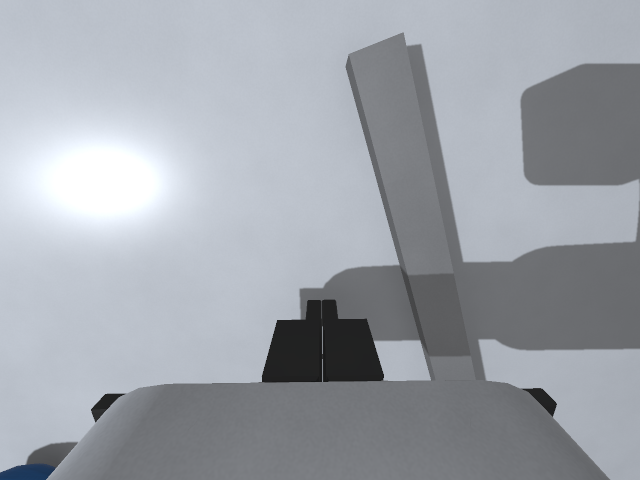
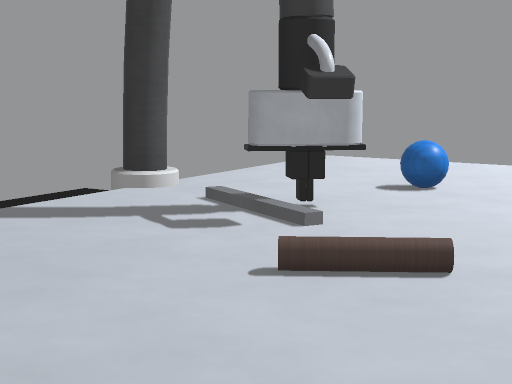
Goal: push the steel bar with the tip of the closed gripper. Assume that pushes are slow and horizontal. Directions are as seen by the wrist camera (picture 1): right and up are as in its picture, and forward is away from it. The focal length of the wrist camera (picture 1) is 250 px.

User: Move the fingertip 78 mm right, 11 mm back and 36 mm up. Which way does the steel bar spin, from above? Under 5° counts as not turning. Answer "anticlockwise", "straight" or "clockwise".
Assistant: clockwise

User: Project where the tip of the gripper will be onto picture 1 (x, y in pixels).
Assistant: (481, 246)

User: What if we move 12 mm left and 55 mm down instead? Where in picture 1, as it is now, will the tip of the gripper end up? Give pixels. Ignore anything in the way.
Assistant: (298, 418)
